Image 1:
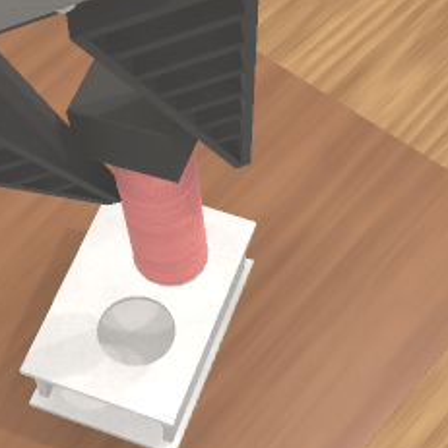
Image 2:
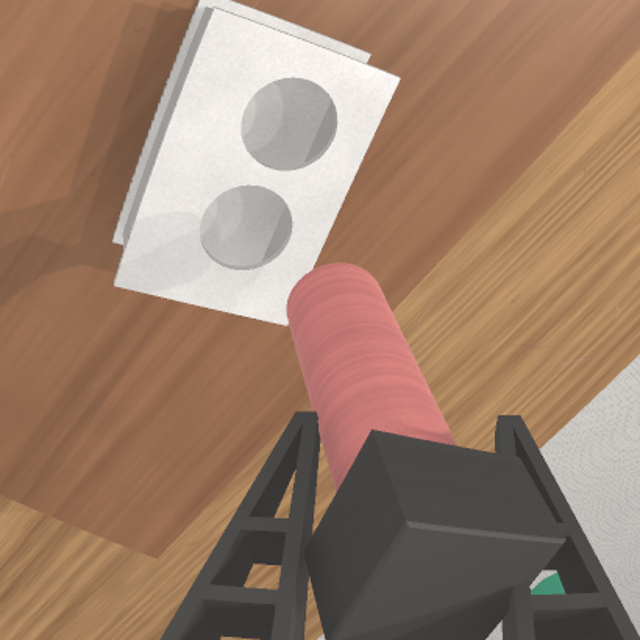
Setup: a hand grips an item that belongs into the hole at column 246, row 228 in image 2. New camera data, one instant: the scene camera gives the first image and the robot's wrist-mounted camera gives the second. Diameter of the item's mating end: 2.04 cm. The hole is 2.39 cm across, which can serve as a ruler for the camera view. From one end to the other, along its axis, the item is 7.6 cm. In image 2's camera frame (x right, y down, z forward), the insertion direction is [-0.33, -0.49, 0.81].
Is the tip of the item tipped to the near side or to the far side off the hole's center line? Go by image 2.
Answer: far side
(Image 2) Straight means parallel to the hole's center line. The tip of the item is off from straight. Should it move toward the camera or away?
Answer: toward
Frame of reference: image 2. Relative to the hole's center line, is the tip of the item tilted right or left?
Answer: right
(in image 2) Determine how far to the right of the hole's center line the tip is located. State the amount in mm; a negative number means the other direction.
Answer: 11.4
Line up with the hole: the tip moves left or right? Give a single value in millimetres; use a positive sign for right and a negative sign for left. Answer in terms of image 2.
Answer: -11.4
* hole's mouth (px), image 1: [136, 330]
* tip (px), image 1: [170, 253]
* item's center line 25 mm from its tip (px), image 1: [161, 203]
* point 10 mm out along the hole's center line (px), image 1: [134, 315]
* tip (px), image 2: [334, 306]
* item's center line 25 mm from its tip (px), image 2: [361, 377]
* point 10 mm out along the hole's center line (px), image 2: [253, 247]
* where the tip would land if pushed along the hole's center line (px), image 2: [290, 217]
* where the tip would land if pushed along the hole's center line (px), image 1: [173, 323]
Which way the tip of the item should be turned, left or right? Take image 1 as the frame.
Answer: It should be turned to the left.
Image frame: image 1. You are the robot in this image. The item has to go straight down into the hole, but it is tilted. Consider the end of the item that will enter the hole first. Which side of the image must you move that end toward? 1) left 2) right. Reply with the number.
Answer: 1
